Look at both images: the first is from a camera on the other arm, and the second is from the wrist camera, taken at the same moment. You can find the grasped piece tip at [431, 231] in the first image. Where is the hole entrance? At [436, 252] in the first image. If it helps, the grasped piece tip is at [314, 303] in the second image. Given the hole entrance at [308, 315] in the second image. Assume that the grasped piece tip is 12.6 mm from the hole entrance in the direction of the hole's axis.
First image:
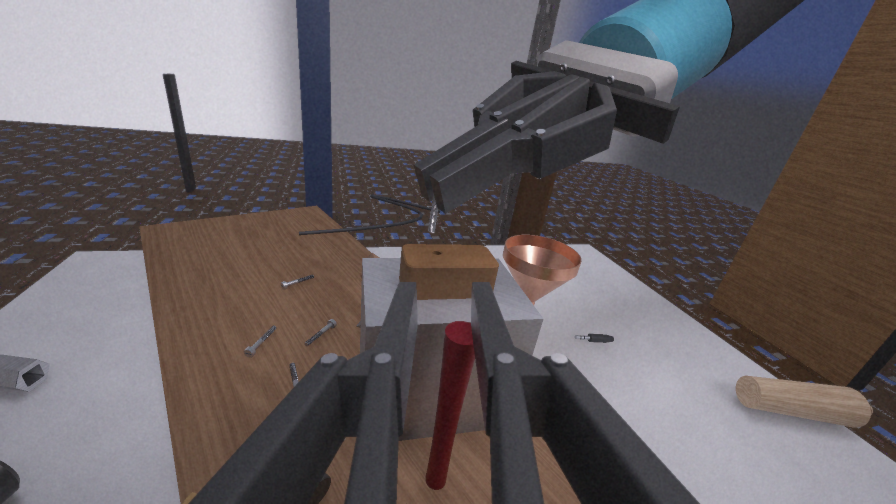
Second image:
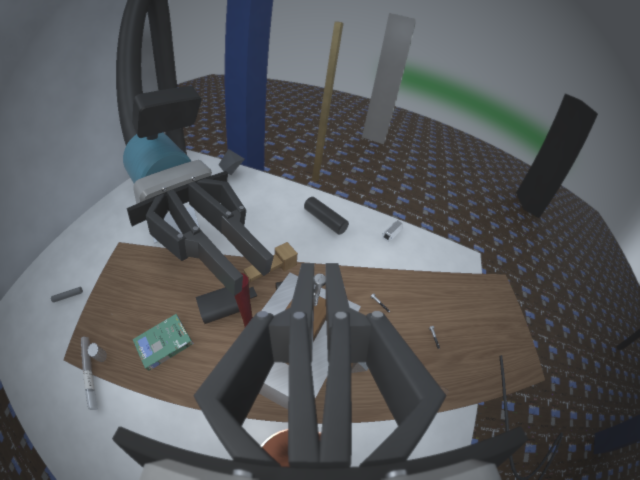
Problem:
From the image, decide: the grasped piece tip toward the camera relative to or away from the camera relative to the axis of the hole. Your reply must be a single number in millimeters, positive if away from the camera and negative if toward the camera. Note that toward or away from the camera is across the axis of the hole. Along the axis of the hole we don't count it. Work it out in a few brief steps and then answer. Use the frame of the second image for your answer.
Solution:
The second image: tip at [314, 303], hole at [308, 315]
The first image: tip at [431, 231], hole at [436, 252]
Let g be the gap along the axis, d the offset away from the second image's camera, and s the offset to the right in the second image
s ≈ 2.6 mm
In the second image it looks 9.2 mm out along the axis: 0.46 g + 0.89 d - 0.01 s = 9.2
In the first image it looks 11.3 mm out along the axis: 0.9 g - 0.24 d + 0.38 s = 11.3
Solving: g = 12.5 mm, d = 3.9 mm
So: 3.9
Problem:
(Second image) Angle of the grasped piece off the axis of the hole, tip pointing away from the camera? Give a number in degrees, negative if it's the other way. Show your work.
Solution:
If it were straight, the grasped piece would be seen about 30° from end-on
It's seen about 29° from end-on
Its rear end leans 30 - 29 = 1° toward the camera, so its tip points away from the camera
So: 1
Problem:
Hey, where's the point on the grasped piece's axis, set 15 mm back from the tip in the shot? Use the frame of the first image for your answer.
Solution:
[435, 206]
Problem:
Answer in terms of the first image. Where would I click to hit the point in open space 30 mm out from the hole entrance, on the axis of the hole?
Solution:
[443, 203]
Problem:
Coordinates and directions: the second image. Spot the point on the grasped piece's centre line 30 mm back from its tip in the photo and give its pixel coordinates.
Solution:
[319, 280]
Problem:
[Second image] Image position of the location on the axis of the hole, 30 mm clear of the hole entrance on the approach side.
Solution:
[312, 294]
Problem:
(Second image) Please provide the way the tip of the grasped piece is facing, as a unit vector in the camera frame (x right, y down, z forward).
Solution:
[-0.13, 0.67, 0.73]
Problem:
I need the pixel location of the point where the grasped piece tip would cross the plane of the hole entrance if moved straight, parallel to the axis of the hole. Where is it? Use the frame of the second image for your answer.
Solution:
[312, 311]
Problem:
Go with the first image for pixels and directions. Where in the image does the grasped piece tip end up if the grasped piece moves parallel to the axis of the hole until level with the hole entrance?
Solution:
[429, 251]
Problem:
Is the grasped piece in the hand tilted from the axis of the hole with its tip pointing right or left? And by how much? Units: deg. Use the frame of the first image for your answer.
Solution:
left, 1 deg
